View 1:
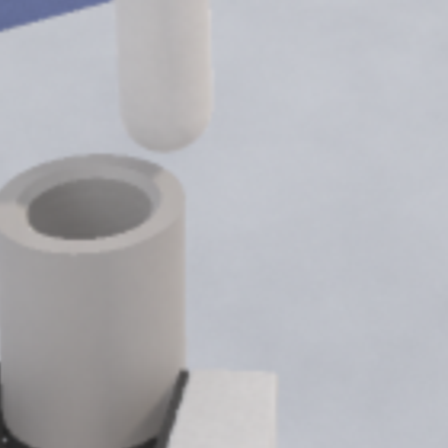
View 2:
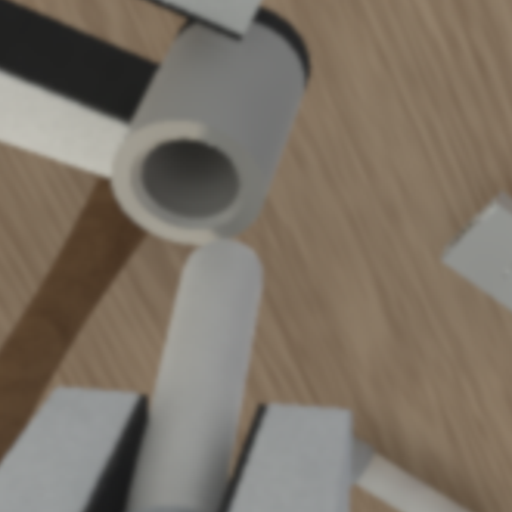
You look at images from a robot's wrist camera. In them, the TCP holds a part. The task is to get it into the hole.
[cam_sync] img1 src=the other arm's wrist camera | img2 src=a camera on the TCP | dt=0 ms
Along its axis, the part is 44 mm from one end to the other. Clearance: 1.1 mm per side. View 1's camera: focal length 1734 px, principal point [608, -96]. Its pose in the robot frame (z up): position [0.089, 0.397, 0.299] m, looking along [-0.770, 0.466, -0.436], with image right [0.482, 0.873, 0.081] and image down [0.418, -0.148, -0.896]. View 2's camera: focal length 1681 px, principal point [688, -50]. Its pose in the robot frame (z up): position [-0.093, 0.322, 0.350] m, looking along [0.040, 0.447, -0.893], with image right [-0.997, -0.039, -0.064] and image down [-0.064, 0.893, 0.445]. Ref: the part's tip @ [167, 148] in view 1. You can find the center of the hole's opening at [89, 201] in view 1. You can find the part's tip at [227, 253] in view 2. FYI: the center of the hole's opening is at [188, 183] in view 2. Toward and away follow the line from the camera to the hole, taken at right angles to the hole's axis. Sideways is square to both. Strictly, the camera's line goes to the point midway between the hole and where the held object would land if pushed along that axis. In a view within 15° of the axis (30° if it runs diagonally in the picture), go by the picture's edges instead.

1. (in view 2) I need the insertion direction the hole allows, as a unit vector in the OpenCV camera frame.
[0.00, -0.48, 0.88]

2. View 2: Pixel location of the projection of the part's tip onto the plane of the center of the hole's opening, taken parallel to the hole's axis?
[231, 244]

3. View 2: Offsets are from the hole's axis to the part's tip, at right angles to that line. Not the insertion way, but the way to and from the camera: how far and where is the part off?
6 mm too far from the camera

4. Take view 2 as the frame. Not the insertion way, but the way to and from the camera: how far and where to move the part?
6 mm closer to the camera

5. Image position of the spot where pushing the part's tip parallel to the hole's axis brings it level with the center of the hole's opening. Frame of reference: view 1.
[167, 163]

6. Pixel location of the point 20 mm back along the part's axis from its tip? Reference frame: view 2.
[199, 390]

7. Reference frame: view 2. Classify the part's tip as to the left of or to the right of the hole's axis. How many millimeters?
6 mm right

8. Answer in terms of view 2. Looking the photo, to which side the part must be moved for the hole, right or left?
Left

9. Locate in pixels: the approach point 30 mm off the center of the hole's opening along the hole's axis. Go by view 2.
[97, 389]

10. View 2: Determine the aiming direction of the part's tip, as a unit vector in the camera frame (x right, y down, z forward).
[-0.10, -0.49, 0.87]

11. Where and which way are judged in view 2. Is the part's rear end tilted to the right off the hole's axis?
Yes
